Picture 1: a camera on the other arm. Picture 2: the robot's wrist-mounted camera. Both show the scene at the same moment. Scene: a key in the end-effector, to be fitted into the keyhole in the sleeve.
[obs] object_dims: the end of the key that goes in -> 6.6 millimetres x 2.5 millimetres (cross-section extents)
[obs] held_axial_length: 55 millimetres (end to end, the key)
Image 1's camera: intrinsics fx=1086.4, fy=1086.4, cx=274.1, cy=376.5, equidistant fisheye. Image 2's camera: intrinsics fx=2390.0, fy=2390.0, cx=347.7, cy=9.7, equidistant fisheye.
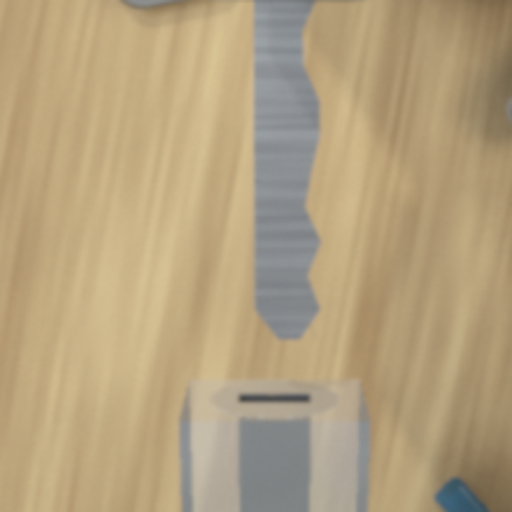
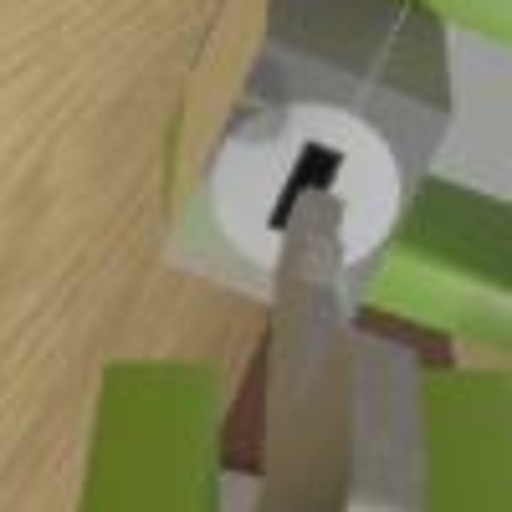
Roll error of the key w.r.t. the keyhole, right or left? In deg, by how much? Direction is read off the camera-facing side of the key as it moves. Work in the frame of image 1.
3° right
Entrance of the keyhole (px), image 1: (274, 398)
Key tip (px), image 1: (288, 337)
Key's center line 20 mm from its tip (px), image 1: (289, 130)
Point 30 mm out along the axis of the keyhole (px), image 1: (274, 91)
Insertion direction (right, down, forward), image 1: [0.00, 0.96, 0.28]
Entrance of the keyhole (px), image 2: (305, 190)
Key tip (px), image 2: (311, 212)
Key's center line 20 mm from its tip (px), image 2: (307, 362)
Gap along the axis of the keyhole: 6.3 mm
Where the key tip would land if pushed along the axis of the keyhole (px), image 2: (312, 172)
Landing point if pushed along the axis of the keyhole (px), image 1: (288, 398)

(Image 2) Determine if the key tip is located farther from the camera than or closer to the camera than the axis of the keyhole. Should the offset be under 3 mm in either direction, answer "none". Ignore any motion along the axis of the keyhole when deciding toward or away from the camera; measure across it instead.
none
